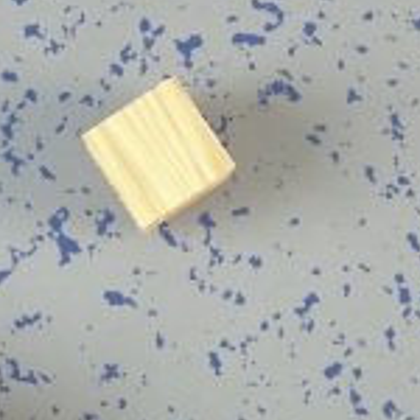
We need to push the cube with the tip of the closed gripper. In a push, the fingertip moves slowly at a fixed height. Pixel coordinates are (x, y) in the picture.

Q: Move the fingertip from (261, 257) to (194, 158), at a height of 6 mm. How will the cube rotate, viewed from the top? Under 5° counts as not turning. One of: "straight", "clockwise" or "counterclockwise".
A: counterclockwise
